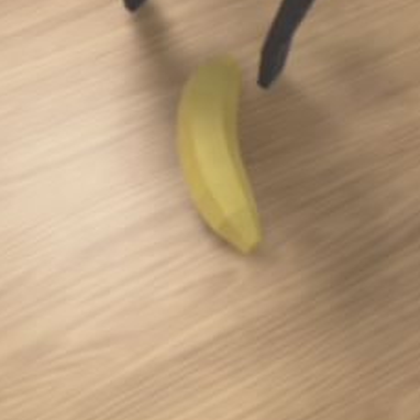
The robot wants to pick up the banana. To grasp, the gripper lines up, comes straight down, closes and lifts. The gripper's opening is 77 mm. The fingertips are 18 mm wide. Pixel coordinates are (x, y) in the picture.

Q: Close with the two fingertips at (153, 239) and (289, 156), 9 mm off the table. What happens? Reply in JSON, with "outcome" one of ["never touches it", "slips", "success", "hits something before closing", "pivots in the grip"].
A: {"outcome": "success"}
